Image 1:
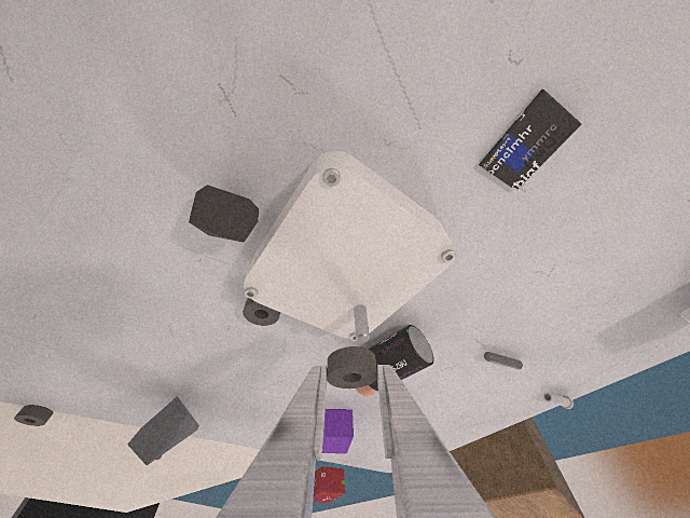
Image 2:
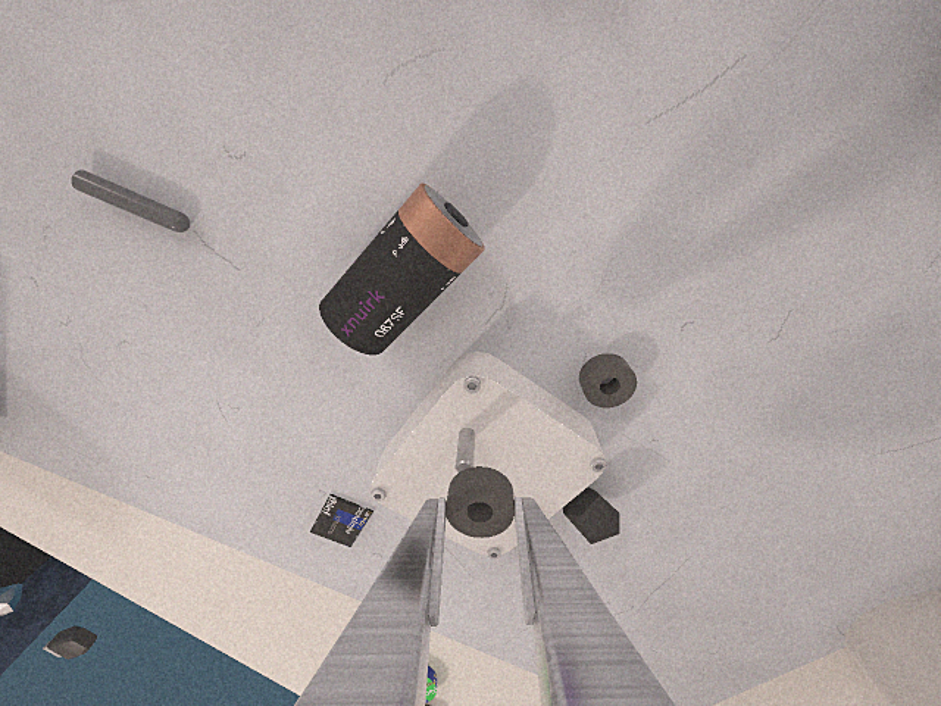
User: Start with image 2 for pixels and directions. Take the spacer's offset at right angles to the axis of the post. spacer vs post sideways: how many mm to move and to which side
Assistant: 5.6 mm, left

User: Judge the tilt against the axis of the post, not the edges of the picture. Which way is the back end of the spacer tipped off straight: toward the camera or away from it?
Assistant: The back end is tipped toward the camera.

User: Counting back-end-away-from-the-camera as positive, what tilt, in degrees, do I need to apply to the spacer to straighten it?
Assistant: 4 degrees
